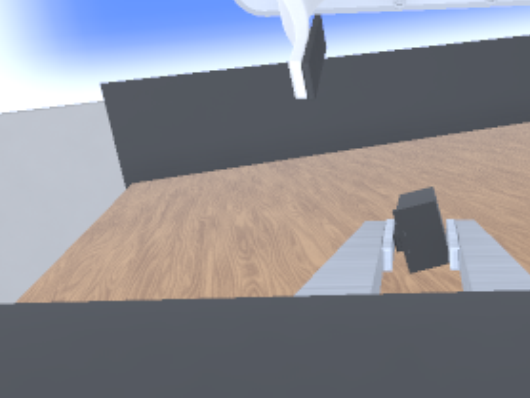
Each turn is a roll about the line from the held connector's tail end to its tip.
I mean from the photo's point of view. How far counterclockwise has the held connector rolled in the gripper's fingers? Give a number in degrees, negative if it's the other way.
14
